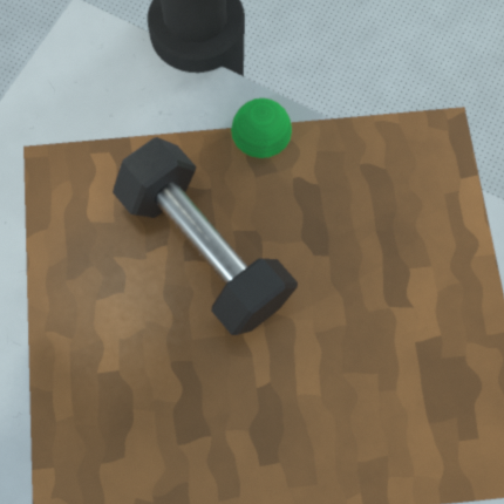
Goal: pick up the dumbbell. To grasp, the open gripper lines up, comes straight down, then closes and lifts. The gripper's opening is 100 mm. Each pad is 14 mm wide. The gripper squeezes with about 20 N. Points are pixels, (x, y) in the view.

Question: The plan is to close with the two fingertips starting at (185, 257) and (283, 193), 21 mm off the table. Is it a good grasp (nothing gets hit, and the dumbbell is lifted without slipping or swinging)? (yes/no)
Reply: yes
